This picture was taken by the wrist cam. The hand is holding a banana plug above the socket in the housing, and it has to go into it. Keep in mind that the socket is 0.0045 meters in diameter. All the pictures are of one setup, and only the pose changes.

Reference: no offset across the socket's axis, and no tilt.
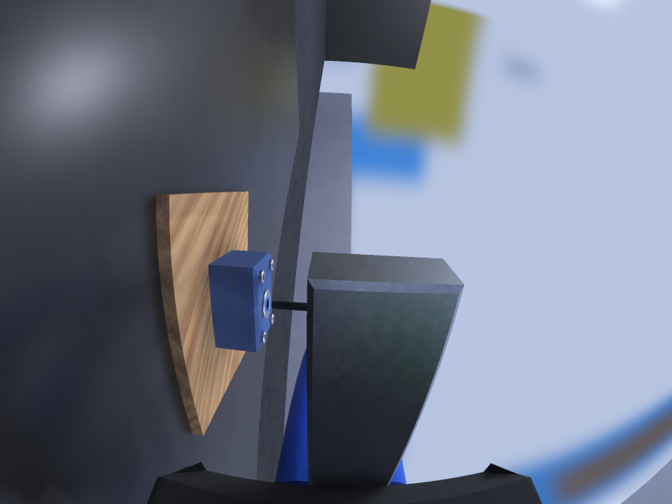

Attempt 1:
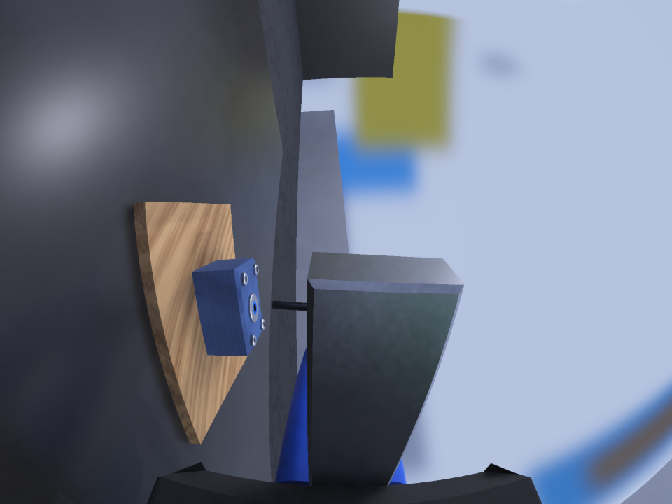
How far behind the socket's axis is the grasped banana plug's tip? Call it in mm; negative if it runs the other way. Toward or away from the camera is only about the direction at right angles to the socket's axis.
0
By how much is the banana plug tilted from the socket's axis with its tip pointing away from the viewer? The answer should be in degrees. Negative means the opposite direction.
-2
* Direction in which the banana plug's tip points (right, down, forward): [-1.00, -0.05, -0.02]

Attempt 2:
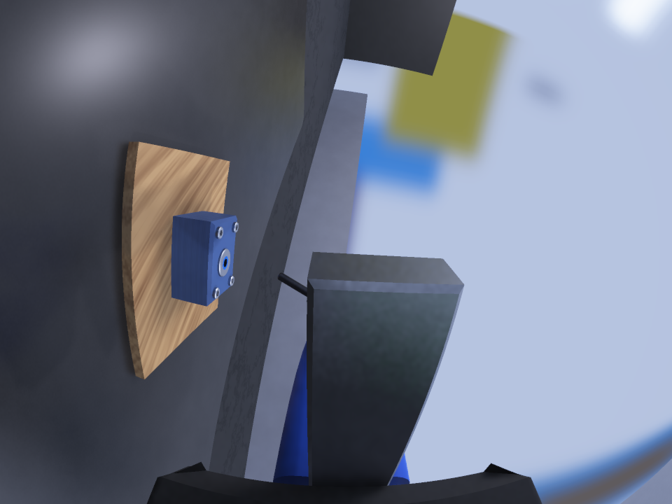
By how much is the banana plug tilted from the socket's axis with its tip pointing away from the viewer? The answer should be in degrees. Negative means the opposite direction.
1
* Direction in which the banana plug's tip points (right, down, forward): [-0.86, -0.50, 0.06]

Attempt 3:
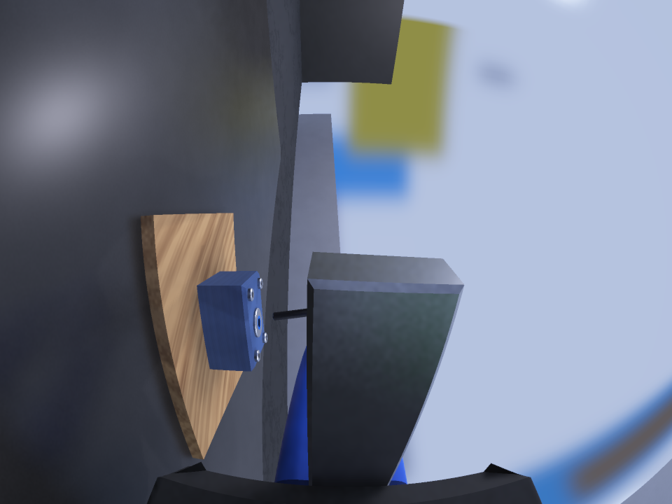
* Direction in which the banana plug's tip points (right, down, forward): [-0.99, 0.13, -0.09]
